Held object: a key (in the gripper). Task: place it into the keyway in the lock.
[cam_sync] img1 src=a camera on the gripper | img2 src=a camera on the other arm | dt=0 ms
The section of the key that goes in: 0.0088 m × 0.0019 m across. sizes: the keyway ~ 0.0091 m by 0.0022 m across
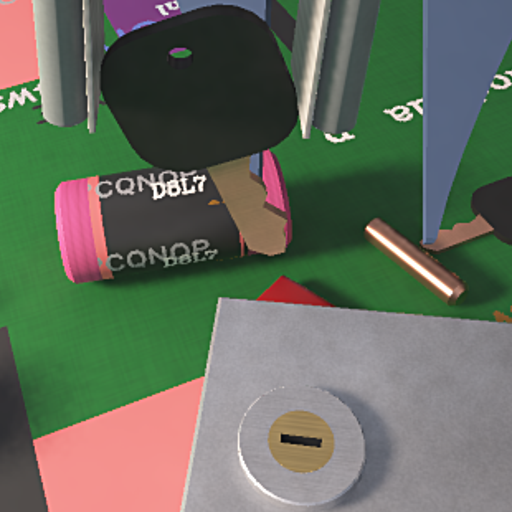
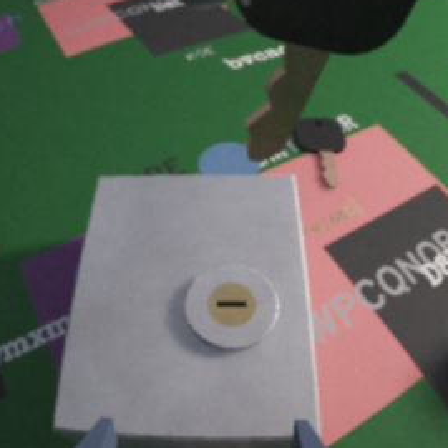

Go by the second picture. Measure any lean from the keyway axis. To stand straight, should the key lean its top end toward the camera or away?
toward

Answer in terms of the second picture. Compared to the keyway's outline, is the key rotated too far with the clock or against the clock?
against

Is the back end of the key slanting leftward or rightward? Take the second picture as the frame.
It slants rightward.

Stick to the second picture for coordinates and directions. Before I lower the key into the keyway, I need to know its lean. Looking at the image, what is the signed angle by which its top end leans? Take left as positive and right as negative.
-16°
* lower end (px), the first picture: [277, 249]
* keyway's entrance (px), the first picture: [301, 440]
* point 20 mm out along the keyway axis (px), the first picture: [299, 389]
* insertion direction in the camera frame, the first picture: [0.11, 0.80, 0.60]
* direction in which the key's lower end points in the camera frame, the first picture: [0.38, 0.74, 0.56]
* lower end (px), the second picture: [254, 158]
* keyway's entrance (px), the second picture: [231, 304]
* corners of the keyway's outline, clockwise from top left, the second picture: [216, 301], [246, 301], [246, 307], [216, 307]
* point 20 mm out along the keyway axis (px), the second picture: [232, 270]
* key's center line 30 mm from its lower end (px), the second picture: [317, 15]
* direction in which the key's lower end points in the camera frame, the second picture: [-0.27, 0.59, 0.77]
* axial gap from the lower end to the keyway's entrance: 62 mm
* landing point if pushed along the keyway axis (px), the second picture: [243, 306]
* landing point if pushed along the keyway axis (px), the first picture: [285, 435]

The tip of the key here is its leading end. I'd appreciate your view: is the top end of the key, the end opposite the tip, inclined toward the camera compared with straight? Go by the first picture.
Yes

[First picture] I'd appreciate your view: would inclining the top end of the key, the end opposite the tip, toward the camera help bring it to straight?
No
